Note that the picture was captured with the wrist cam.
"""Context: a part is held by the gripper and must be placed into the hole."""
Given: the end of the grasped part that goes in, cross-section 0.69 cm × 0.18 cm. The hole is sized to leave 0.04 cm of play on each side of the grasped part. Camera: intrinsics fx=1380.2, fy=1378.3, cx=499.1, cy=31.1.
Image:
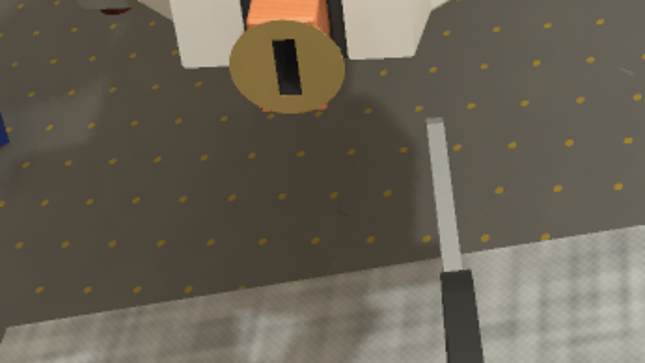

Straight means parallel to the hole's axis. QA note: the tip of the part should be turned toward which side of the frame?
Right

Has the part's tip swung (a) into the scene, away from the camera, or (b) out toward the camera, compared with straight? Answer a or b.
b

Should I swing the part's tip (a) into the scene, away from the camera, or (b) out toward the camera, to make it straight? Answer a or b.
a

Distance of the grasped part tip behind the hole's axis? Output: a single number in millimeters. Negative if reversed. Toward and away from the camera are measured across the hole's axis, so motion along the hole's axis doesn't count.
1.5

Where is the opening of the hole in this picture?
[287, 67]

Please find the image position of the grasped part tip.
[434, 124]

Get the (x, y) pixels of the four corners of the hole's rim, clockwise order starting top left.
[271, 39], [294, 38], [302, 94], [279, 95]

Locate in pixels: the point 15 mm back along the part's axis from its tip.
[447, 233]

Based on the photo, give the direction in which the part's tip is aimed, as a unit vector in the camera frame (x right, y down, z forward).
[-0.12, -0.70, 0.70]

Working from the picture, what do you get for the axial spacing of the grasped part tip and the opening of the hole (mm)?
5.9

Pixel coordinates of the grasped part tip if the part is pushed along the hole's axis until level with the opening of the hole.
[434, 92]
